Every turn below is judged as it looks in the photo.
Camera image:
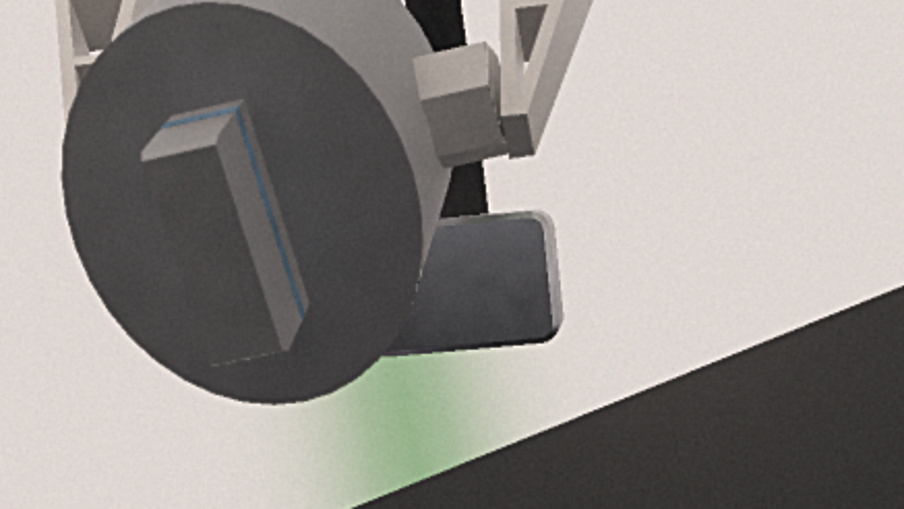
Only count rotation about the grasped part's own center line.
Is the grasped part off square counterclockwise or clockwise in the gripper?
Counterclockwise
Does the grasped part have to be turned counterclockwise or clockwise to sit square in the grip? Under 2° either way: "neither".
Clockwise
